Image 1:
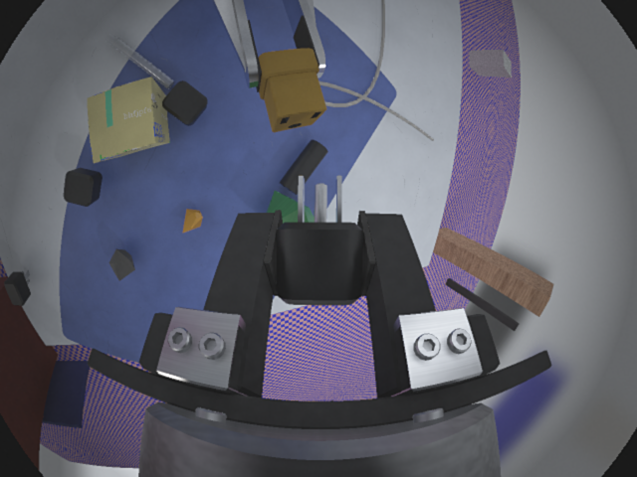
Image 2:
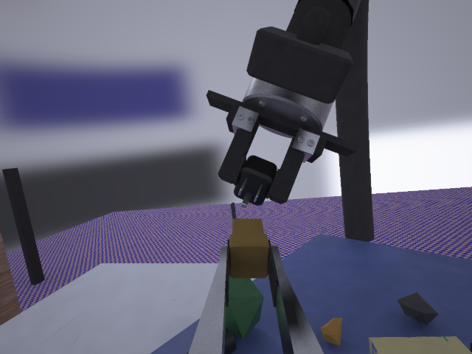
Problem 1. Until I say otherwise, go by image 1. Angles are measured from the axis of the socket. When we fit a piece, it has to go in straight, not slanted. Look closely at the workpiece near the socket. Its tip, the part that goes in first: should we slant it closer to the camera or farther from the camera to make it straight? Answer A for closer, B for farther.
A

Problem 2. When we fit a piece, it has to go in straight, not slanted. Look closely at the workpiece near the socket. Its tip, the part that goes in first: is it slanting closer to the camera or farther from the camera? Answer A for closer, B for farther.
B

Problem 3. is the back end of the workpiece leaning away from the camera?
no

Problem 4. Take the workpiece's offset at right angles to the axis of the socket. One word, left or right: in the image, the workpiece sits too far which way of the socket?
right

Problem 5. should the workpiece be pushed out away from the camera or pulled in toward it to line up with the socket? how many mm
pushed out away from the camera, 9 mm

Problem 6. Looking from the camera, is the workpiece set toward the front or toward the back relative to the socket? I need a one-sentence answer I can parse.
It is set toward the front.

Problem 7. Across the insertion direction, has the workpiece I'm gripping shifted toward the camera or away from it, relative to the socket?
It has shifted toward the camera.

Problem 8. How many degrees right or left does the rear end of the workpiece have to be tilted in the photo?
15° right.
